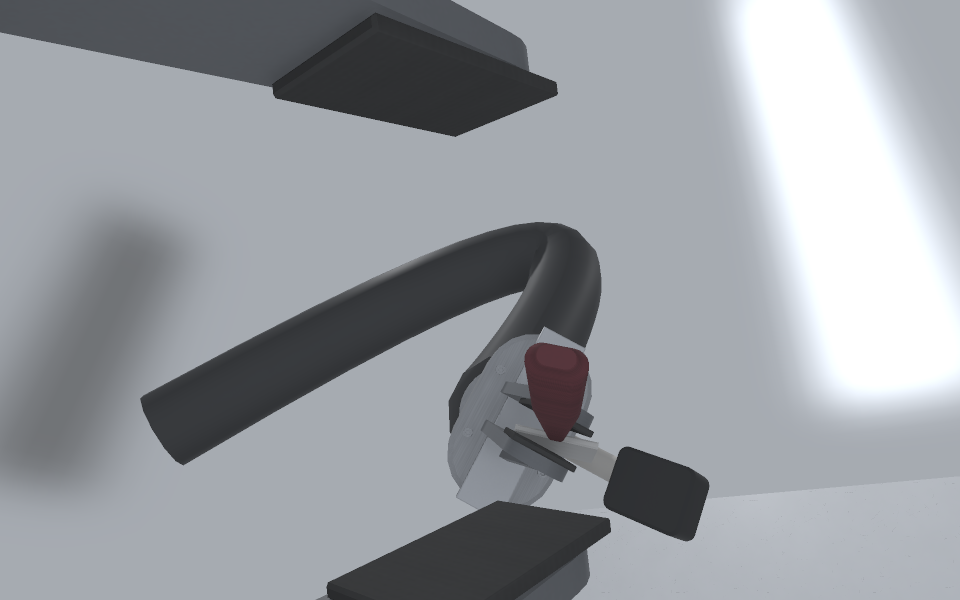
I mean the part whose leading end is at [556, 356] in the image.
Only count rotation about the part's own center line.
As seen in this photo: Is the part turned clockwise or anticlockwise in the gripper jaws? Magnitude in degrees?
16° anticlockwise
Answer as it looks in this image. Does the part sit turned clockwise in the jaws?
no
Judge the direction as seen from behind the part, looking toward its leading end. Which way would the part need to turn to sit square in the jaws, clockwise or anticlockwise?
anticlockwise
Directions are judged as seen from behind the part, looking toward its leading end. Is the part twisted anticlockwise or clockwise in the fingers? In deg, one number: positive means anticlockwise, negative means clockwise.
-16
